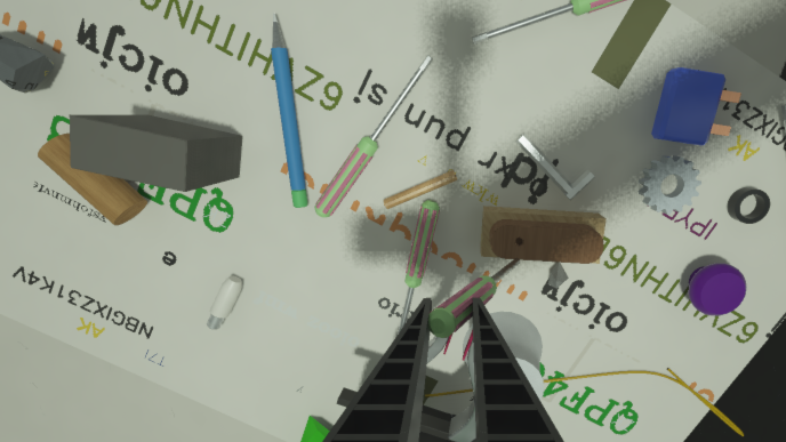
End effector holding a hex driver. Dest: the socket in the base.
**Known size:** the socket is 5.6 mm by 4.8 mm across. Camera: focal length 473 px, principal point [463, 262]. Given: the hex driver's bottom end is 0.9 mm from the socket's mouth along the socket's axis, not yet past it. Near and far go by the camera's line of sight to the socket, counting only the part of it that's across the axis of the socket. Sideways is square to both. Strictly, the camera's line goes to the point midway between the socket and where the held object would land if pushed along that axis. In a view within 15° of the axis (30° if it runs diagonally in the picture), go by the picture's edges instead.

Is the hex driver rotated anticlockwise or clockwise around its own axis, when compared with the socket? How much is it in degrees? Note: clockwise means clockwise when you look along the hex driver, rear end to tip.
Hard to tell from this view: probably between 30° clockwise and 9° anticlockwise. I'd look again from closer, or from another side.
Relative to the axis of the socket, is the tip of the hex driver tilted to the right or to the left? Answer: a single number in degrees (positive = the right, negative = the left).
17
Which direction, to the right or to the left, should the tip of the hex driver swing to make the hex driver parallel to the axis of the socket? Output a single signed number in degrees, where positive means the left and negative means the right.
17
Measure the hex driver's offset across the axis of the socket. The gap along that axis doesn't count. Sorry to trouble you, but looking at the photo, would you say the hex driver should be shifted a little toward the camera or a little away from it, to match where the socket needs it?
toward
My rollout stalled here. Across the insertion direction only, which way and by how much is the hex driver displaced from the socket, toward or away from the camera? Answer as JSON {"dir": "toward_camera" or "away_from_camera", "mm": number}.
{"dir": "away_from_camera", "mm": 11.8}
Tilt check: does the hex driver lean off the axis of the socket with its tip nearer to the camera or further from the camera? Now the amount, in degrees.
further, 12°
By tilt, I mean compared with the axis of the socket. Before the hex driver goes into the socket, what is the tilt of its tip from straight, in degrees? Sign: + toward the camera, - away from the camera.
-12°
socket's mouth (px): [519, 241]
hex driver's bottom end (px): [517, 260]
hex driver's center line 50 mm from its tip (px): [496, 278]
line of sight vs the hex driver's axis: 18°
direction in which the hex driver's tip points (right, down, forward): [0.35, -0.20, 0.91]
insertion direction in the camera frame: [0.00, -0.29, 0.96]
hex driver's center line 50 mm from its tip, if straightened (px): [526, 286]
